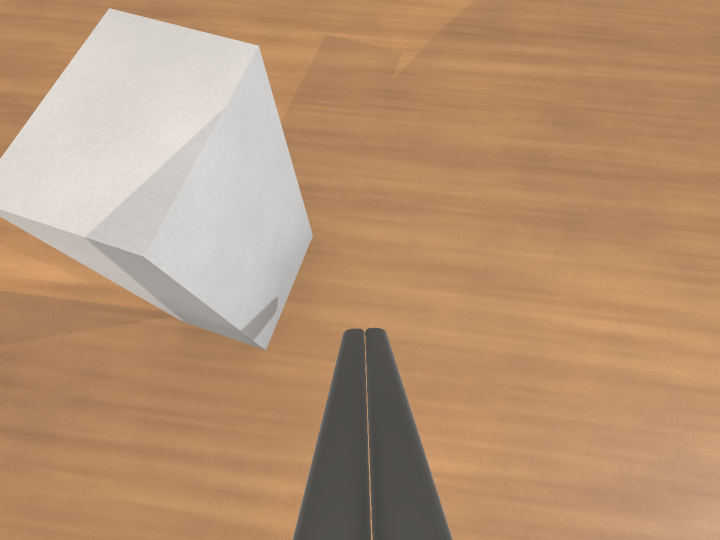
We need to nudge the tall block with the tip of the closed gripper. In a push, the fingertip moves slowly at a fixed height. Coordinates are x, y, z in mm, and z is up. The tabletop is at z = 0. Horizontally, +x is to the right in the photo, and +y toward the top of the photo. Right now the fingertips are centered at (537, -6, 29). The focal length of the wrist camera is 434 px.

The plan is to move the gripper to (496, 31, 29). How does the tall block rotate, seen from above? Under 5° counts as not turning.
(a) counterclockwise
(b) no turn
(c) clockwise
a

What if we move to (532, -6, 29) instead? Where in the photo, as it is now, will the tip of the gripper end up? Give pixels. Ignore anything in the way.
(347, 337)

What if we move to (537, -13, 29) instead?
(364, 360)

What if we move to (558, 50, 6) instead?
(422, 200)
